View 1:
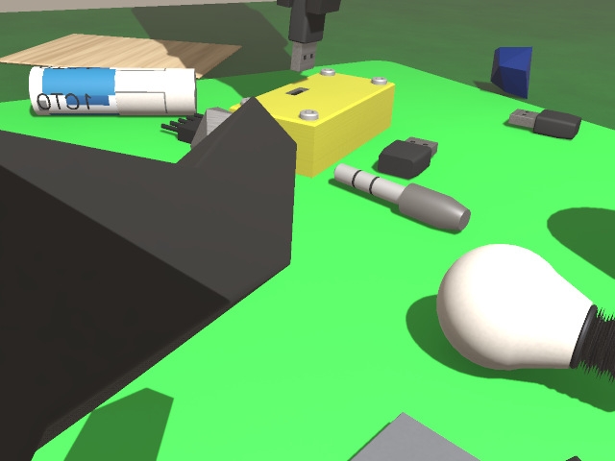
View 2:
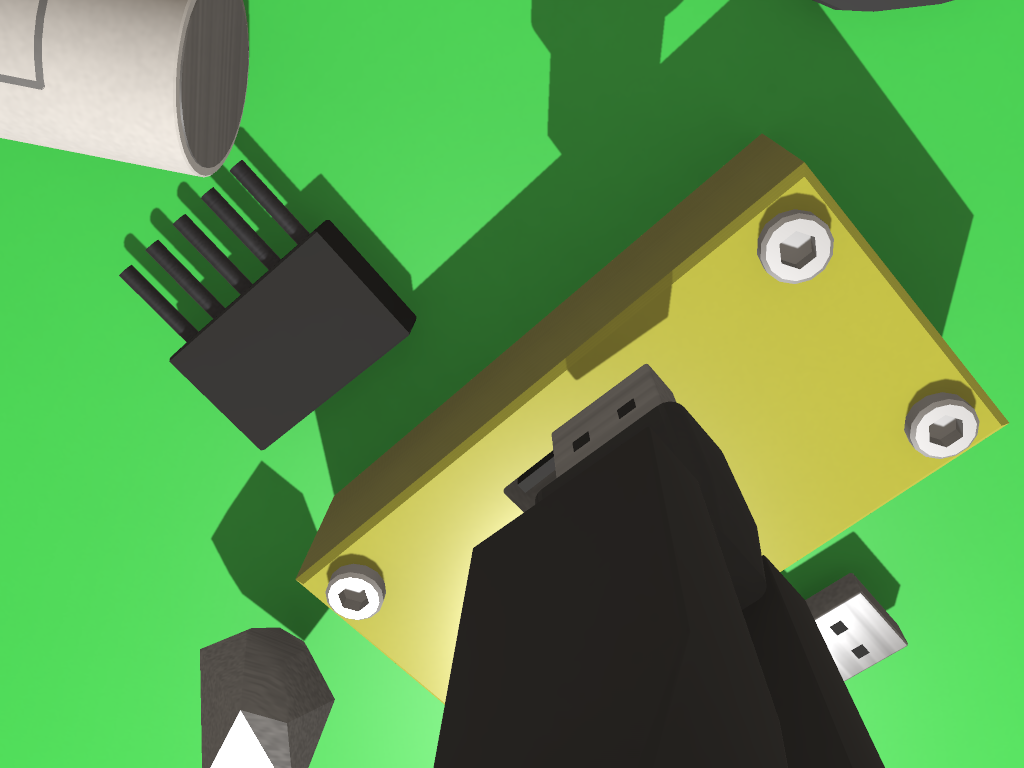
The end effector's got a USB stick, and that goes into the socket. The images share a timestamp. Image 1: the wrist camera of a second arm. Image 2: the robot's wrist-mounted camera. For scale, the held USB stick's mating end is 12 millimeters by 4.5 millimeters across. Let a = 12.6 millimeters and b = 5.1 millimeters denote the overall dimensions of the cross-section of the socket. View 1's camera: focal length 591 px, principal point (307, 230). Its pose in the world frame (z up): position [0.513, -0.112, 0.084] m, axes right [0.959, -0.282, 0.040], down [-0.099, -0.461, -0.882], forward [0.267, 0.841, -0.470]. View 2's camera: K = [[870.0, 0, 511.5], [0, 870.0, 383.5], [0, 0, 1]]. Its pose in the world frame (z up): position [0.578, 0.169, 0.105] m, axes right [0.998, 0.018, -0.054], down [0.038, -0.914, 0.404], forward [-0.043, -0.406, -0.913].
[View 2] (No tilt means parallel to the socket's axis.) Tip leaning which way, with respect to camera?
Toward the camera.
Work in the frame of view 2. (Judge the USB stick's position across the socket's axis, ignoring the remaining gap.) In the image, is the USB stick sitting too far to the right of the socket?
Yes
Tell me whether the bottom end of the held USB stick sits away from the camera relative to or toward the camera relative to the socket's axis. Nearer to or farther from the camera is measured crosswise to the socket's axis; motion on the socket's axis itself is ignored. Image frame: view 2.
Toward
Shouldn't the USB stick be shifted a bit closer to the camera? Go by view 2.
No
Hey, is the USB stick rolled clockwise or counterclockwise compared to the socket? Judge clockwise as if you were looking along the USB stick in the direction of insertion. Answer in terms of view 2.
Clockwise
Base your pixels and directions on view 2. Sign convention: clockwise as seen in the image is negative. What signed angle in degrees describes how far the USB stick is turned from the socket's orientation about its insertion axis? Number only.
-3
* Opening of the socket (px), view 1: (297, 91)
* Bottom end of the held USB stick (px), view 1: (302, 69)
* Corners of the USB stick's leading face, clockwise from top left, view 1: (290, 70), (305, 66), (314, 68), (299, 72)
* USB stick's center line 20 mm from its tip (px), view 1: (307, 20)
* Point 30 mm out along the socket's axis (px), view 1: (300, 14)
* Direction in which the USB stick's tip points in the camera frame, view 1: [-0.12, 0.87, 0.47]
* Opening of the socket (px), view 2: (558, 473)
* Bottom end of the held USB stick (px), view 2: (611, 413)
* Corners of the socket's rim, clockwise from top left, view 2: (501, 490), (586, 424), (616, 455), (531, 519)
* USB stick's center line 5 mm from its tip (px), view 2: (617, 437)
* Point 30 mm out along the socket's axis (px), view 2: (555, 661)
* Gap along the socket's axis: 6.4 mm
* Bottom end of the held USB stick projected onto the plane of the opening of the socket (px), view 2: (608, 386)
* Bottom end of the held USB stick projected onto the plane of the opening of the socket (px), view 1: (301, 84)
